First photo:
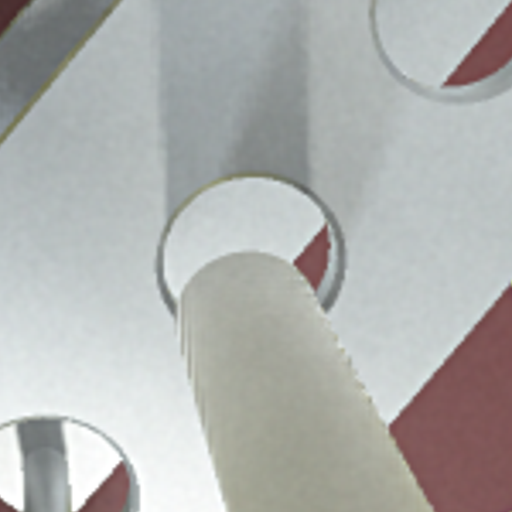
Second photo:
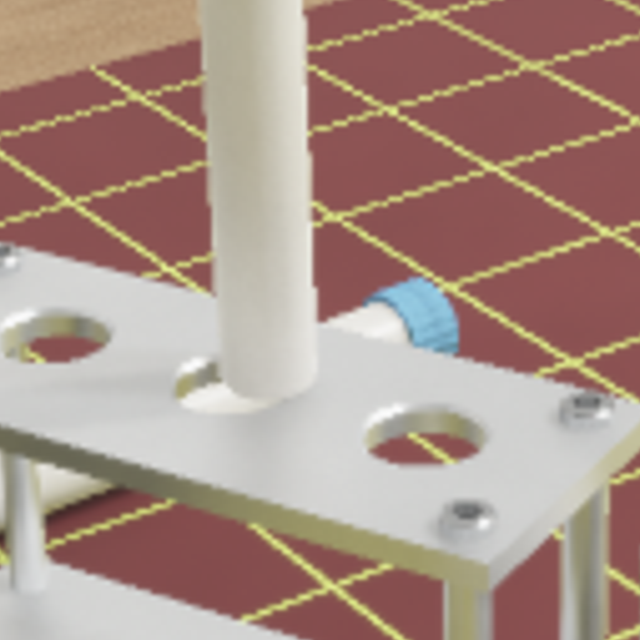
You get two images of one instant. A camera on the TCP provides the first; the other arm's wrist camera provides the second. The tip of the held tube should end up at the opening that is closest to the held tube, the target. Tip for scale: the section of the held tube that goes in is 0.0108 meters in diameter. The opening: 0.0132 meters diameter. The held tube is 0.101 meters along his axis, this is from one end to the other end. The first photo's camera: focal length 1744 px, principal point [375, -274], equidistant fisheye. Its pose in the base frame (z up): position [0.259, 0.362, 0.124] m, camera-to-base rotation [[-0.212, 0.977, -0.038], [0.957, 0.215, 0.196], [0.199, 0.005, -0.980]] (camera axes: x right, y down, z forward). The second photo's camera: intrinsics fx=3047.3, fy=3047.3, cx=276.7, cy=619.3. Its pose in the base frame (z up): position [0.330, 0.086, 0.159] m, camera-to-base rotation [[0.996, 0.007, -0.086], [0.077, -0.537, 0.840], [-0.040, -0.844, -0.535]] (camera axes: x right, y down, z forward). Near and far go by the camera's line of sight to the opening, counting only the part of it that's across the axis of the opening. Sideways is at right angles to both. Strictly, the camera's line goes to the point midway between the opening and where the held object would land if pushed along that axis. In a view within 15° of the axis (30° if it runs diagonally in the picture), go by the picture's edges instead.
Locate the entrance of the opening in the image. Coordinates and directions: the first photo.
[251, 263]
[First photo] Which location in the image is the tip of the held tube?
[245, 314]
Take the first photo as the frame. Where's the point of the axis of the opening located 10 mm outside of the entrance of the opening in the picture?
[270, 306]
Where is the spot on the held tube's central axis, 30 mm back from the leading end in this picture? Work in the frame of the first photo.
[311, 478]
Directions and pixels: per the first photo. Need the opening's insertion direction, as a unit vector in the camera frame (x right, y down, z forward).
[-0.20, 0.00, 0.98]
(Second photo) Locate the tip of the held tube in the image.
[268, 380]
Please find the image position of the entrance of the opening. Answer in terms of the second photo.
[232, 382]
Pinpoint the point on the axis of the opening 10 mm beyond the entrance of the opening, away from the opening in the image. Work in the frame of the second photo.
[228, 302]
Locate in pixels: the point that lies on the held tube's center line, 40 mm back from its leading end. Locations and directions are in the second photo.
[252, 41]
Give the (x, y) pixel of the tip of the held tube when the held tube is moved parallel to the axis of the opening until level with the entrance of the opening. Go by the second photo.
[268, 381]
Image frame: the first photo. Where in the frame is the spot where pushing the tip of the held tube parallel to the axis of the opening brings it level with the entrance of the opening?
[245, 314]
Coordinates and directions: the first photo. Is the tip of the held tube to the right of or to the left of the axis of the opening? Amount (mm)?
Left, 1.9 mm
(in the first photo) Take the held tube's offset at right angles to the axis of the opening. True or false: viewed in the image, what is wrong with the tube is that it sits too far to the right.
False
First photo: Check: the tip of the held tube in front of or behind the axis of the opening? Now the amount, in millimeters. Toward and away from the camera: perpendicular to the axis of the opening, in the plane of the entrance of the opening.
Behind, 3.6 mm
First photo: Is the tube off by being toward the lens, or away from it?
Away from the lens, 3.6 mm.
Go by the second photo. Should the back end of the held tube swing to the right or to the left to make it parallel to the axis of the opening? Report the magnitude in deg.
0.0 degrees
